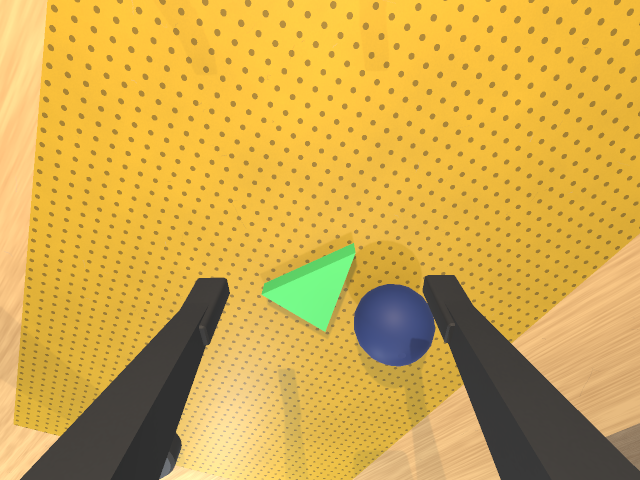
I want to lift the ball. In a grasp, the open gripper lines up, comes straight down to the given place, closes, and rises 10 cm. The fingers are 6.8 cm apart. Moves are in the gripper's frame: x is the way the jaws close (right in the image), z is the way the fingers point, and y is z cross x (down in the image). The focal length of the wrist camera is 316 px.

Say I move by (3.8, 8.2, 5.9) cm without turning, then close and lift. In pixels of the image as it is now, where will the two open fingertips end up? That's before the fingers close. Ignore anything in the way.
(332, 330) and (439, 329)

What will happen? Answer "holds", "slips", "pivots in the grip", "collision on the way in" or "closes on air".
holds

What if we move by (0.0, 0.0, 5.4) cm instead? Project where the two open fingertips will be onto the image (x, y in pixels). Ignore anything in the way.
(256, 218) and (392, 216)

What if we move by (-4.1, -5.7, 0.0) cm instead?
(42, 115) and (298, 110)

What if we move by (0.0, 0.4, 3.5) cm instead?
(250, 246) and (400, 244)

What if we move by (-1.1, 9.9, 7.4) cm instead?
(263, 333) and (358, 332)
